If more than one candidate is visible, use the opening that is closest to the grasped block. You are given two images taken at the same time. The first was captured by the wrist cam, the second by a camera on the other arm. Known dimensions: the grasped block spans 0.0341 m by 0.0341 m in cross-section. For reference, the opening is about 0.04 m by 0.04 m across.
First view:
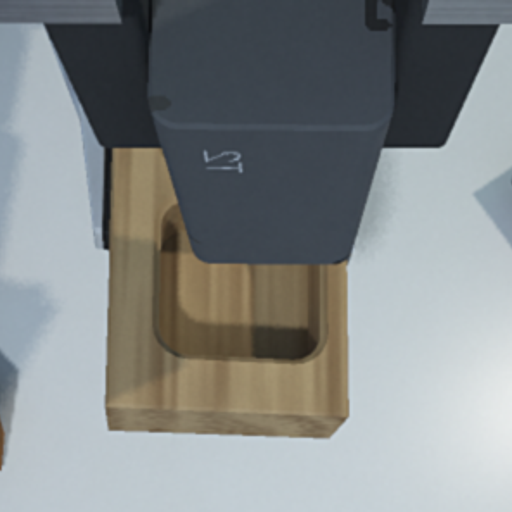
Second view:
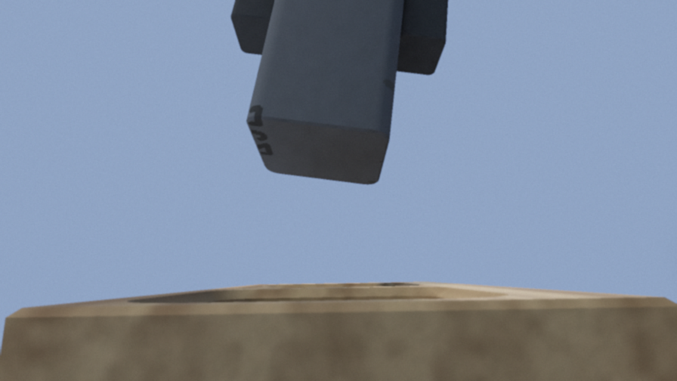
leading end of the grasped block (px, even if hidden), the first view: [272, 184]
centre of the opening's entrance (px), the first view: [241, 277]
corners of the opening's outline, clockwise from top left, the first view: [161, 195], [320, 208], [321, 359], [158, 350]
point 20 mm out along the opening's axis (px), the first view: [252, 240]
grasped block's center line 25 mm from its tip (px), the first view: [272, 131]
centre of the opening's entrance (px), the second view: [331, 285]
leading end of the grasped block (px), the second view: [319, 156]
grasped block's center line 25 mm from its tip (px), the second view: [332, 76]
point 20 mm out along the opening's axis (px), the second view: [330, 209]
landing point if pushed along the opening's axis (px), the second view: [320, 285]
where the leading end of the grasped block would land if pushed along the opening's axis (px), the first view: [252, 254]

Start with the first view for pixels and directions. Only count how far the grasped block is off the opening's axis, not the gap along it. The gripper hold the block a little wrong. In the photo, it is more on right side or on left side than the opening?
Right side

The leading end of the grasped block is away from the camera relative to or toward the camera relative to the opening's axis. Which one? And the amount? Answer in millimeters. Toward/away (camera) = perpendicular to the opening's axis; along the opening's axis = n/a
away, 6.6 mm

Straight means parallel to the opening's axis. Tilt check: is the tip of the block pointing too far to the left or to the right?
right

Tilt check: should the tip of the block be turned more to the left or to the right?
left

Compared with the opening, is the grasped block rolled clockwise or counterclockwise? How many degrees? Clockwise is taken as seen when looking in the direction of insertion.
counterclockwise, 0.2 deg

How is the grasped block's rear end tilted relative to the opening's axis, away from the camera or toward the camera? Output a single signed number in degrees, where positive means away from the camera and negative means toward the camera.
-10.1

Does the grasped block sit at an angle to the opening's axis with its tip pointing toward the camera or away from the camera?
away

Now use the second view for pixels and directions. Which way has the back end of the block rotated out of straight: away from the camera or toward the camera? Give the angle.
Away from the camera, 7.9°
